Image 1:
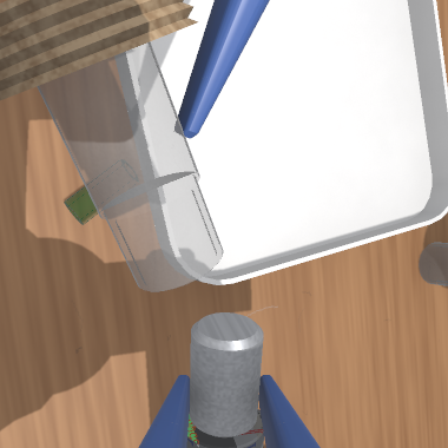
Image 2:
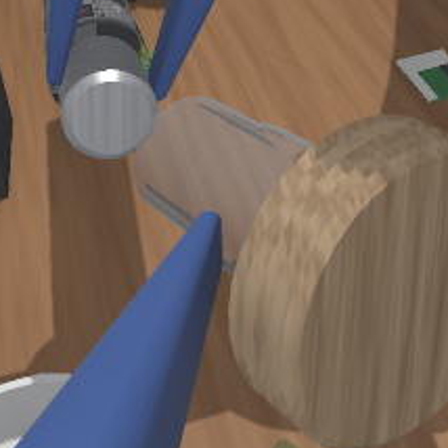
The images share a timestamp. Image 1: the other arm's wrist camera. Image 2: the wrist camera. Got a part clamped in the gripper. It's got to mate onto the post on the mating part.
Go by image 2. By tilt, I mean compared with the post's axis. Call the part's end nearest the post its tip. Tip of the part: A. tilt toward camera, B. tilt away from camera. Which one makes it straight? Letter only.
B

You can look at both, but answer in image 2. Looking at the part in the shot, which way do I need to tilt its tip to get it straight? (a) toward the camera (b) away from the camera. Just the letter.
b

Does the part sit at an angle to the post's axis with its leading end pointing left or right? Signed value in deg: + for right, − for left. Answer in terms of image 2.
-21

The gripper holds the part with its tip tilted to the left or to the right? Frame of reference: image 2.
The tip is tilted to the left.

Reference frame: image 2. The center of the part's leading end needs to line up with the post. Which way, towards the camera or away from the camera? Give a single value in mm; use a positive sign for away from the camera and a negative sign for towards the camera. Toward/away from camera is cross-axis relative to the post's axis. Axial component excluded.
-5.9

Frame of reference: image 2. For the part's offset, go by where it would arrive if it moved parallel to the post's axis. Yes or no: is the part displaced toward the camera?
No

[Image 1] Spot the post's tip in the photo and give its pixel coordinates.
(227,326)

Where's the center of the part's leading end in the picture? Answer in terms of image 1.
(179,265)

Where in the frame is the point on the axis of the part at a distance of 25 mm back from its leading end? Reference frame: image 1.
(145,186)

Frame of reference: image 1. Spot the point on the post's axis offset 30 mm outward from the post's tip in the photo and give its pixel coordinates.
(232,231)

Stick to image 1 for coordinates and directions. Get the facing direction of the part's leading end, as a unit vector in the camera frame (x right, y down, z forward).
[0.33, 0.84, 0.43]

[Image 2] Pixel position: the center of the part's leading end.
(186,153)

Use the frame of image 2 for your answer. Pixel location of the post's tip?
(111,118)

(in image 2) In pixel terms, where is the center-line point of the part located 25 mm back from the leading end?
(252,195)

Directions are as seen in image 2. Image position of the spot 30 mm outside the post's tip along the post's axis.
(123,169)

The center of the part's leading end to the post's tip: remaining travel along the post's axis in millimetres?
19.8 mm

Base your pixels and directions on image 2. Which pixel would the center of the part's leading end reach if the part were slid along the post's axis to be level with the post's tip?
(173,122)

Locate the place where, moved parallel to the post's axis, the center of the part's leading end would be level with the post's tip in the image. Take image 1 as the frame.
(179,327)

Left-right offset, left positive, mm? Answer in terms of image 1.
14.5 mm

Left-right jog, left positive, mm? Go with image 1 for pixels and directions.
-14.5 mm
